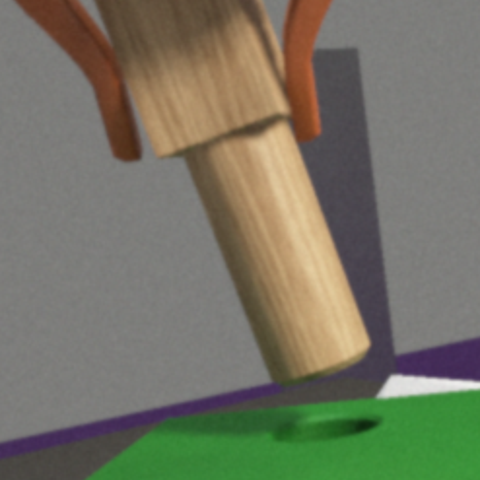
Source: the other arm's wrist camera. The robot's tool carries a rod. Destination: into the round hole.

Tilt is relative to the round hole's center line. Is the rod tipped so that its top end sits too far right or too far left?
left
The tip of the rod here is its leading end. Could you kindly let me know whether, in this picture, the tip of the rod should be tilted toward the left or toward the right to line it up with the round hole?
The tip should be tilted toward the left.
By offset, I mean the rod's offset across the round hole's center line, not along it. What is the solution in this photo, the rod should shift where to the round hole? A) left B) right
A
